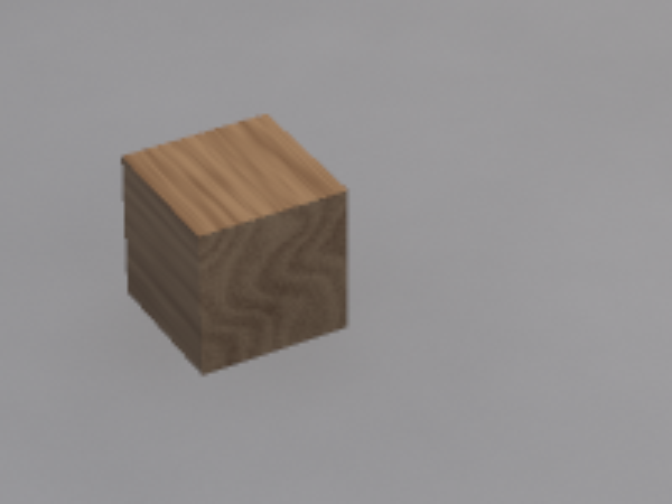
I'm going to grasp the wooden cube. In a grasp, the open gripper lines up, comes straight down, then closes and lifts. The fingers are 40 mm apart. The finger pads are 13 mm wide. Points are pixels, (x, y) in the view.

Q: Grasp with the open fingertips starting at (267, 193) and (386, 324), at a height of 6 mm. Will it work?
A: Yes.
